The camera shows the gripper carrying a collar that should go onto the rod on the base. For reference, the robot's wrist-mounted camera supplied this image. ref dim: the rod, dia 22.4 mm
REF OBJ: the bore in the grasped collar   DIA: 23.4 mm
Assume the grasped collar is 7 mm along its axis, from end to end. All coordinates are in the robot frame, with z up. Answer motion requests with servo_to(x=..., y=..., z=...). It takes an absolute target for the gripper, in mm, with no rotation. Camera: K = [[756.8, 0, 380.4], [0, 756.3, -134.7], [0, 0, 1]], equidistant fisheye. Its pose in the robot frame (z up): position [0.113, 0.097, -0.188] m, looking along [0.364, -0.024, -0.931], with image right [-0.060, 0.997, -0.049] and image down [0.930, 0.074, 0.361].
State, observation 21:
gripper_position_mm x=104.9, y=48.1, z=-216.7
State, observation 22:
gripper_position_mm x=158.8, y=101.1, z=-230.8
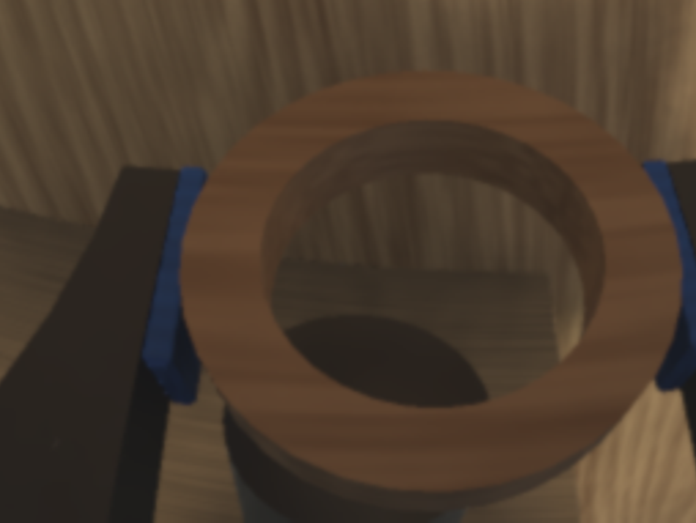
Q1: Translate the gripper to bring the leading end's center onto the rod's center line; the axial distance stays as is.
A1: servo_to(x=158.8, y=96.7, z=-226.4)

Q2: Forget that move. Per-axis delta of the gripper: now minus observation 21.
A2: x=53.9, y=53.0, z=-14.1

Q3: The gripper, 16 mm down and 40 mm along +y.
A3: servo_to(x=158.8, y=141.1, z=-246.8)
